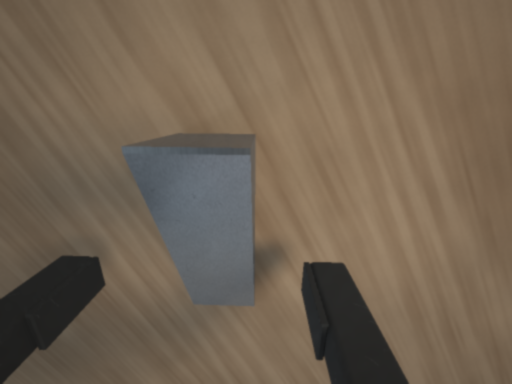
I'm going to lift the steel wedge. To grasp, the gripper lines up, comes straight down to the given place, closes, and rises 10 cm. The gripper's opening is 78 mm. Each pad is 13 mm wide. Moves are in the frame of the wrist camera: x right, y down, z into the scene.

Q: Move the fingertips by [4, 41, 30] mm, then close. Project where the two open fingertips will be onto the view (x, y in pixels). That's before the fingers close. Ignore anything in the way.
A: [148, 328] and [297, 333]

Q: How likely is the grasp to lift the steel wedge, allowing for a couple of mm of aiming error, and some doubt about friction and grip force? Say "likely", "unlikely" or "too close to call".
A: unlikely

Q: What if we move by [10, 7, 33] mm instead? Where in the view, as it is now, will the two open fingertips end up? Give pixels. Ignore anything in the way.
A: [163, 262] and [309, 266]

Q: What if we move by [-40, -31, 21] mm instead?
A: [49, 192] and [209, 195]

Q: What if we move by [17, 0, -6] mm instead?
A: [138, 276] and [352, 282]

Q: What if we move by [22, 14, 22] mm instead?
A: [178, 283] and [338, 288]
